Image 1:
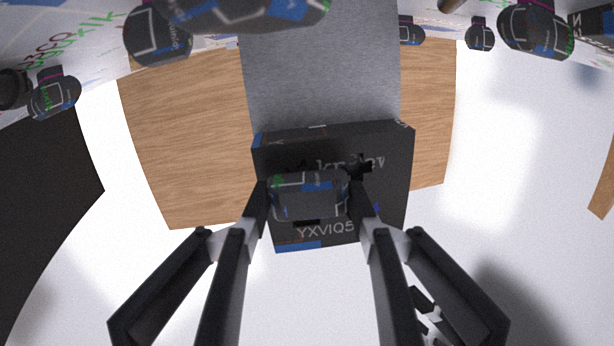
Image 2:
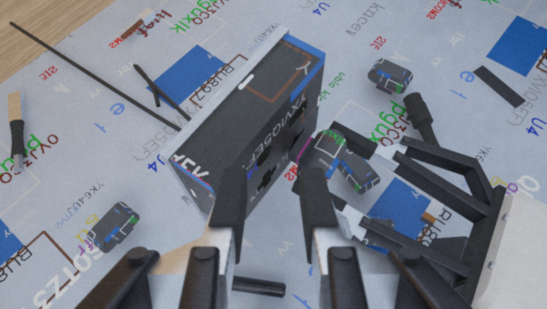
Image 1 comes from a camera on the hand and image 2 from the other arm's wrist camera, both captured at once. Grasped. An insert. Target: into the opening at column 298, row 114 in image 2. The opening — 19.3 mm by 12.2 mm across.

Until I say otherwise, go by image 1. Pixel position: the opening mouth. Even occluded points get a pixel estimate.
(306, 219)
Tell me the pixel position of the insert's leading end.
(308, 178)
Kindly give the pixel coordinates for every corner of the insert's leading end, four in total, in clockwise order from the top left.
(293, 172), (322, 169), (323, 185), (295, 188)
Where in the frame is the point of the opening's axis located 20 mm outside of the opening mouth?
(308, 239)
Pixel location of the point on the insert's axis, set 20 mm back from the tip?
(308, 194)
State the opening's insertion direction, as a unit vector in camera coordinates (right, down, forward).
[-0.09, -0.46, 0.88]
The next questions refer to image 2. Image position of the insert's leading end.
(295, 145)
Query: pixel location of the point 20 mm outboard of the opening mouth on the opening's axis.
(325, 130)
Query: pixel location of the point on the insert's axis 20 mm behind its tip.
(320, 159)
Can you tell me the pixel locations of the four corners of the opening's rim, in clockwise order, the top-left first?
(307, 98), (306, 109), (289, 130), (289, 119)
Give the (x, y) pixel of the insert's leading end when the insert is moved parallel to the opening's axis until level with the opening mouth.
(293, 144)
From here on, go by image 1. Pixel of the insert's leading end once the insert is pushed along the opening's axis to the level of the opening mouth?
(308, 177)
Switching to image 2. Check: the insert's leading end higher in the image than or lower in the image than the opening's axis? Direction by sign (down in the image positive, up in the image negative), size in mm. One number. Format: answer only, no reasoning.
18.7
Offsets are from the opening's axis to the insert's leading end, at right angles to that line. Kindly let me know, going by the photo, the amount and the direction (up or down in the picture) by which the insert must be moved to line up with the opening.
Up, 18.7 mm
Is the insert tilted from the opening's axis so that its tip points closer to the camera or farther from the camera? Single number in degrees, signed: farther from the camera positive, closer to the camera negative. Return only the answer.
-7
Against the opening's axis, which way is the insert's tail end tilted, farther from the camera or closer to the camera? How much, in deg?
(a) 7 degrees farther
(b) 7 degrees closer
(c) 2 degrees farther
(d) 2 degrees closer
a
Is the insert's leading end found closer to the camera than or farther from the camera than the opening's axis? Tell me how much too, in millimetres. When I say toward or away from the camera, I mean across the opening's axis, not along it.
27.0 mm farther
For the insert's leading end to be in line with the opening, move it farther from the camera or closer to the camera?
Closer
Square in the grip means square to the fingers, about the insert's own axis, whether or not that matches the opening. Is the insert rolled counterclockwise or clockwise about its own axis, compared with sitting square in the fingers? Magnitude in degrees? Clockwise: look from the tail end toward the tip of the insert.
6 degrees counterclockwise
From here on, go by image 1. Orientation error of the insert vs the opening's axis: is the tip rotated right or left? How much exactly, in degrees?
5 degrees right
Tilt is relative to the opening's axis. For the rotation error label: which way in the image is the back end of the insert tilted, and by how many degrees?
Left, 5°
